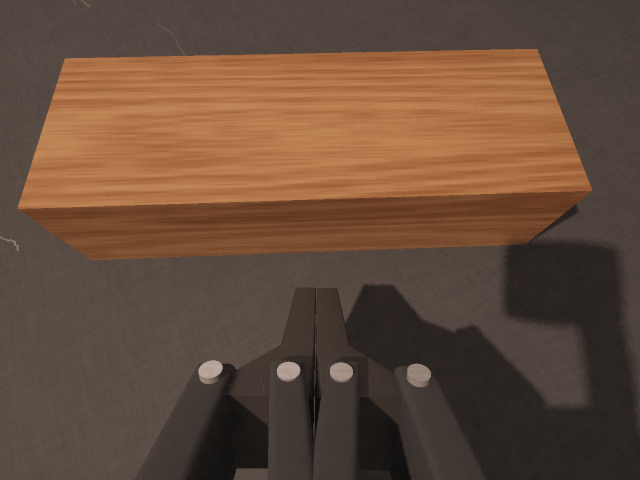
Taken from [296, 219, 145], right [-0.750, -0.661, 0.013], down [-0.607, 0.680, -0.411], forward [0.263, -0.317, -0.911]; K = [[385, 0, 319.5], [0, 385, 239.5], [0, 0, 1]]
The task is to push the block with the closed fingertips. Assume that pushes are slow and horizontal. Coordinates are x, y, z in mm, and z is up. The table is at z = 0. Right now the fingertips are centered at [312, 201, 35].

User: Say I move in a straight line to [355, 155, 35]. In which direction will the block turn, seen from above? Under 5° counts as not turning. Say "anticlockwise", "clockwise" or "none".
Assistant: none
